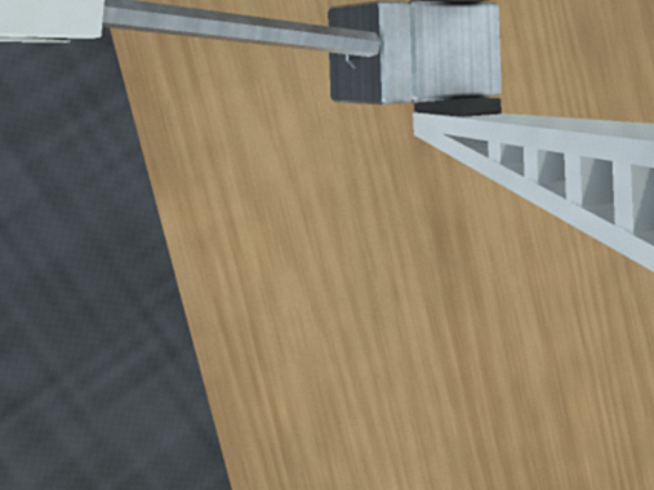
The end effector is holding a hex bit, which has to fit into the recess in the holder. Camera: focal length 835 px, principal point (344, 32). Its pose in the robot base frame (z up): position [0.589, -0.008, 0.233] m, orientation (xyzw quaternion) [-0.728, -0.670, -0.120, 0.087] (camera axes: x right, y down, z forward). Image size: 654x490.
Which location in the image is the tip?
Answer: (373, 44)
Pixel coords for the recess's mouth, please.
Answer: (353, 53)
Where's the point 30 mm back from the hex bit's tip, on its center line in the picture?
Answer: (183, 21)
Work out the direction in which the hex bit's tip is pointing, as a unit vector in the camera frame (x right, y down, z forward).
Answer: [0.77, 0.10, 0.62]
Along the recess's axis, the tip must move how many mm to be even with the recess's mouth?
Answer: 2 mm
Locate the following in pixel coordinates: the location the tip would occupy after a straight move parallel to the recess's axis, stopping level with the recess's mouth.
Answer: (383, 44)
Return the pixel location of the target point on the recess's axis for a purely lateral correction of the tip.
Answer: (344, 53)
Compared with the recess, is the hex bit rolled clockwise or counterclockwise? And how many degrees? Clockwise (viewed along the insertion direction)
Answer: clockwise, 17°
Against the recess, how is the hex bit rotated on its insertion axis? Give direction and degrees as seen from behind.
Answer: Clockwise 17°
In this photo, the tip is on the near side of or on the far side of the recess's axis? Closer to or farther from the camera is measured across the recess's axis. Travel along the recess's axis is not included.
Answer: near side
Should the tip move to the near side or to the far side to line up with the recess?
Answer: far side
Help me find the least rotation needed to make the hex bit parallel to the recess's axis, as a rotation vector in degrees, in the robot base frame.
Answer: [5, 2, 6]
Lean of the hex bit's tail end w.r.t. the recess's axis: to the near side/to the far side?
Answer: near side
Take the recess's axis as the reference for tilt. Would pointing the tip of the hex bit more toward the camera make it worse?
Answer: No
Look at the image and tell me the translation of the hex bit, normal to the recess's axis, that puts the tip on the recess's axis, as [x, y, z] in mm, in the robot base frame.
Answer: [1.5, -2.3, -7.2]
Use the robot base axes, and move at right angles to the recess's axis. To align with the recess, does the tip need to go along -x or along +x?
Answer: +x
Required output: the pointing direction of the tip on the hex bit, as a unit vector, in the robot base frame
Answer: [0.20, 0.91, -0.37]
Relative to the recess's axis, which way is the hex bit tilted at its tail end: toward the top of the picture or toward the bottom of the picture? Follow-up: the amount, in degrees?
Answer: up, 6°
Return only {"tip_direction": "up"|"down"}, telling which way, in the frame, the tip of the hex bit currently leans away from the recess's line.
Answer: {"tip_direction": "down"}
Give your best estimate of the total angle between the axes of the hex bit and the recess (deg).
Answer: 8°
